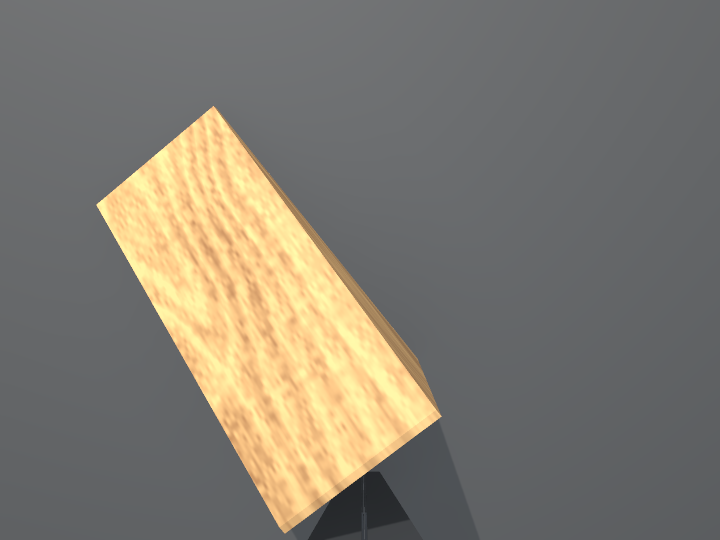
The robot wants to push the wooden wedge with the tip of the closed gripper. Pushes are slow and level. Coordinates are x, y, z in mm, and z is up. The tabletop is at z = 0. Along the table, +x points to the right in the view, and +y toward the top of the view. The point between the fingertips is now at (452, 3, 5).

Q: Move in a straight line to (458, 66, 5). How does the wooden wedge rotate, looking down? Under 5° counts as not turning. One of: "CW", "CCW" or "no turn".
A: CCW

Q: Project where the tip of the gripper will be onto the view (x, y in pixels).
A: (383, 289)

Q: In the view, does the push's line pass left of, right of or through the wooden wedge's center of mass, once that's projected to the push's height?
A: Right of it

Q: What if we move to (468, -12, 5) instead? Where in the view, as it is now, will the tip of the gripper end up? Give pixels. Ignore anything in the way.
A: (414, 527)
